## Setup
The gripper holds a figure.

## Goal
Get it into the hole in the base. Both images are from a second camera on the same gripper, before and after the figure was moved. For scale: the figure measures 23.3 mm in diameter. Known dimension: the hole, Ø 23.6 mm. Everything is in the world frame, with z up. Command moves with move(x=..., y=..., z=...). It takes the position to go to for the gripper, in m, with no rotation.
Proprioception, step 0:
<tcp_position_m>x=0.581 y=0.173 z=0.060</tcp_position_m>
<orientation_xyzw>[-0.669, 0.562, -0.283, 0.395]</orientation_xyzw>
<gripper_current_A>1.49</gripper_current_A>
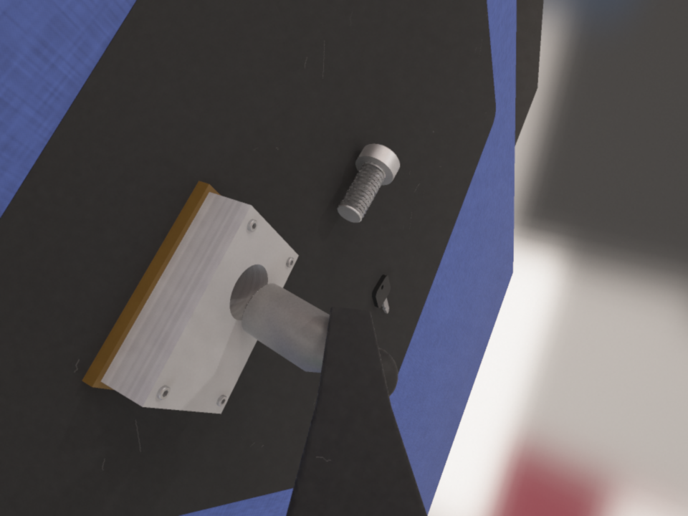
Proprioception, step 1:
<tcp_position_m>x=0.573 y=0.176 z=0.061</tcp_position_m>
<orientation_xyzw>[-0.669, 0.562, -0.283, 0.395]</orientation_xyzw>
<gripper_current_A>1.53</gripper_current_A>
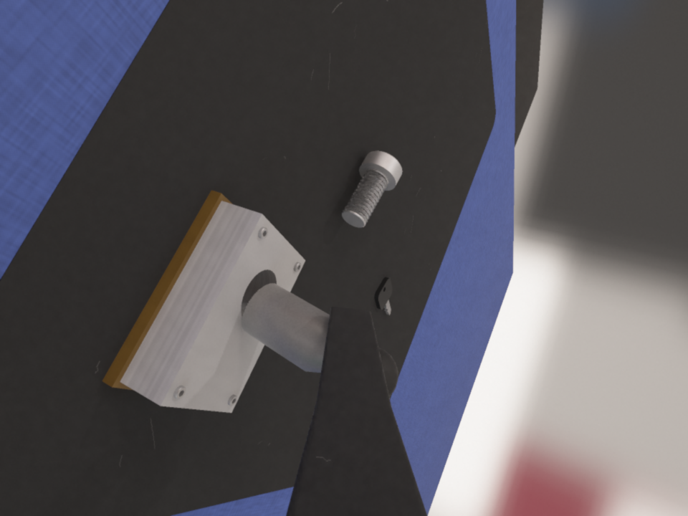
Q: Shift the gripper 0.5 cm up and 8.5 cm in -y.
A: move(x=0.573, y=0.091, z=0.066)
